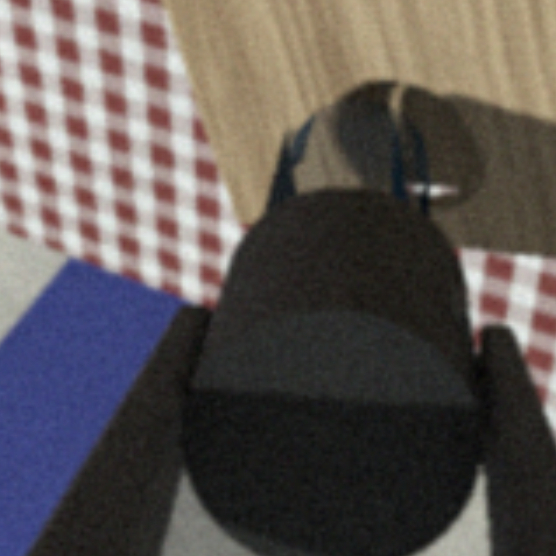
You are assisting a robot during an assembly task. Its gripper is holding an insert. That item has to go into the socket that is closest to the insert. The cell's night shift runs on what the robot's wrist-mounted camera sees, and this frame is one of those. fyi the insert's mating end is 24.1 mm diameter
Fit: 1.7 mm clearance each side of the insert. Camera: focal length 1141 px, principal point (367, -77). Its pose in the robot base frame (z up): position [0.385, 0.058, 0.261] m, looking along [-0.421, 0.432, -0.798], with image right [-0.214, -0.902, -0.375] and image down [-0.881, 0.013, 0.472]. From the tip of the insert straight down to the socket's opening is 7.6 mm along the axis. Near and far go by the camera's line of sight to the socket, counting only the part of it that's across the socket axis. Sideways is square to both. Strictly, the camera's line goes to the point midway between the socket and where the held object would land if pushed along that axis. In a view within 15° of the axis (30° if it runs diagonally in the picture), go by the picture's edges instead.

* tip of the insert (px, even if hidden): (359, 162)
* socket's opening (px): (405, 147)
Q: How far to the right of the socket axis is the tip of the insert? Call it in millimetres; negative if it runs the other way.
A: -5.7
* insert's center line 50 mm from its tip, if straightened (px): (221, 394)
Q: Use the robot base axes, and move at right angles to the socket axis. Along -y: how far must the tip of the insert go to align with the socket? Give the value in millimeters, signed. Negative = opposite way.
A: 5.3
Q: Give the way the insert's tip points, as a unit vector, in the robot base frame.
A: [-0.23, 0.39, -0.89]
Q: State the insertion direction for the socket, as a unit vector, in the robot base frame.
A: [0.00, 0.00, -1.00]
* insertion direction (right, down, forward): [0.38, -0.47, 0.80]
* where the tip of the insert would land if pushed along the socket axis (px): (375, 135)
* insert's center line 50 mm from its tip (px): (343, 324)
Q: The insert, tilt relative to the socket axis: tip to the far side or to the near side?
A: far side
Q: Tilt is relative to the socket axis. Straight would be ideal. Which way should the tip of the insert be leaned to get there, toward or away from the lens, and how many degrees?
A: Toward the lens, 25°
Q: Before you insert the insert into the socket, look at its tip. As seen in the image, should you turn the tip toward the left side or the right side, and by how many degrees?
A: The right side, 11 degrees
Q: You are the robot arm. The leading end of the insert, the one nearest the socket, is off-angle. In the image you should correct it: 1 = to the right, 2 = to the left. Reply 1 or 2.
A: 1
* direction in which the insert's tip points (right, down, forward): [0.03, -0.22, 0.98]
